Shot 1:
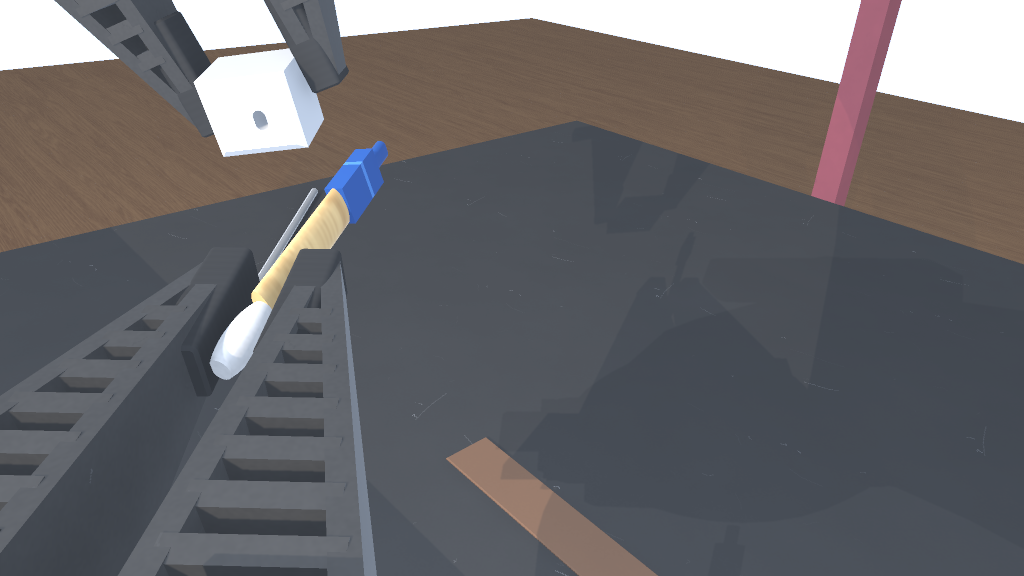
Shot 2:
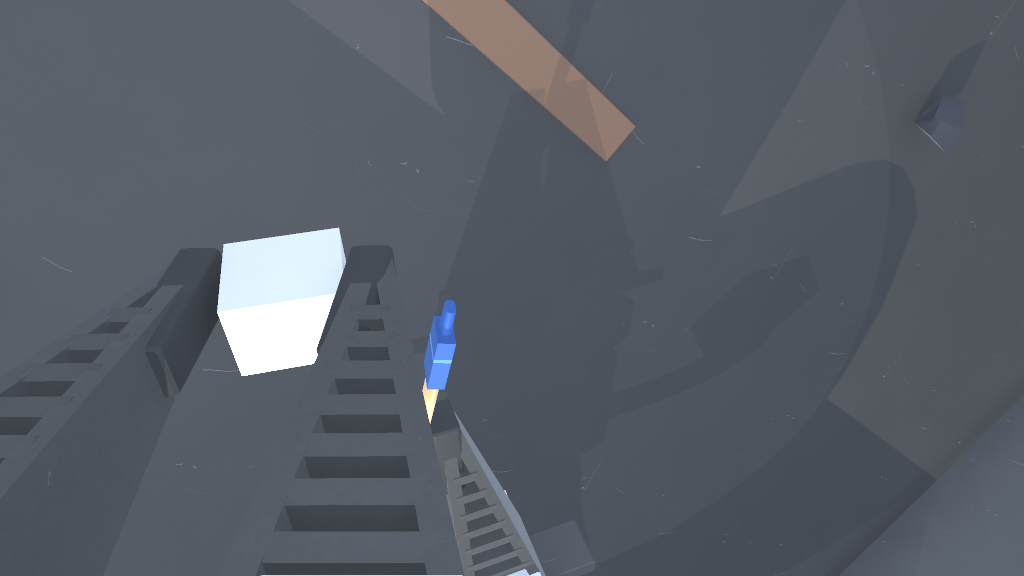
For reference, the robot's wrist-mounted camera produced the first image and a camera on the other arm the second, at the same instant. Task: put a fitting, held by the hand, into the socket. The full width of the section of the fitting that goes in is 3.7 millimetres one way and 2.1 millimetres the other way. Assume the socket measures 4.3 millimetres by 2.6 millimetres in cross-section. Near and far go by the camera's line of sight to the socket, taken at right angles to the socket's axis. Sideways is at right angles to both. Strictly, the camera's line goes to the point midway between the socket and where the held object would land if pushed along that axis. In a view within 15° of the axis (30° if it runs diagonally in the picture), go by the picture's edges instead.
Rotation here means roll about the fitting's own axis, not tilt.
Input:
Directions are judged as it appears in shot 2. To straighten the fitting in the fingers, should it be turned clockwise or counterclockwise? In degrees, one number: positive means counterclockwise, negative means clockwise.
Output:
11

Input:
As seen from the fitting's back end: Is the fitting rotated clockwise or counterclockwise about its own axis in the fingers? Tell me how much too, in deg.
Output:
counterclockwise, 11°
